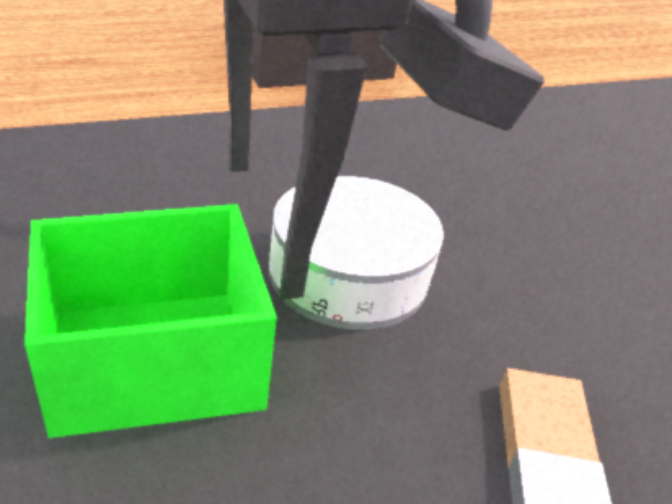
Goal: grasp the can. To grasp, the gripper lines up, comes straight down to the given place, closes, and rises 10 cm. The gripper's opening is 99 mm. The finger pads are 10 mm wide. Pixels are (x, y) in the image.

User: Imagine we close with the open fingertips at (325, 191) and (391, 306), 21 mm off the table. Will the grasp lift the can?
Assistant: Yes
